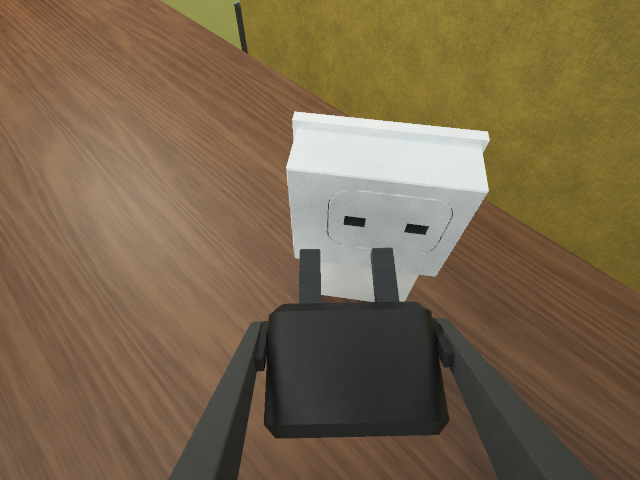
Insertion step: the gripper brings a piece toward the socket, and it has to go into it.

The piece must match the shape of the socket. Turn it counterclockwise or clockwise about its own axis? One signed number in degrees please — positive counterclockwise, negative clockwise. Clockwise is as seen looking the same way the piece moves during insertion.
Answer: 0
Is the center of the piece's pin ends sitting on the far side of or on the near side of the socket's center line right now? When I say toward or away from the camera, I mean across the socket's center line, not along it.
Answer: near side
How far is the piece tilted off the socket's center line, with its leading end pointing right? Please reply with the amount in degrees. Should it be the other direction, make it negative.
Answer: -9
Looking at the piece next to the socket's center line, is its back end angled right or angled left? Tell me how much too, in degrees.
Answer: right, 9 deg
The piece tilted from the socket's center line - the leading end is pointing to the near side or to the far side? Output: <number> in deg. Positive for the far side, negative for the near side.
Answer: -8
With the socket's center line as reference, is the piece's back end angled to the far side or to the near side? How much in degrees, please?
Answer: far side, 8 deg
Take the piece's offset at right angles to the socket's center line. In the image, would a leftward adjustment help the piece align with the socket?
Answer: No
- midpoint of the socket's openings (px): [385, 225]
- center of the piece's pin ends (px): [345, 250]
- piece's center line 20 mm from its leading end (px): [349, 314]
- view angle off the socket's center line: 53 deg
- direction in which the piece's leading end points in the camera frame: [-0.02, -0.89, 0.45]
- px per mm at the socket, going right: 2.8
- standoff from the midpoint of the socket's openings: 18.5 mm
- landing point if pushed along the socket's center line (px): [351, 204]
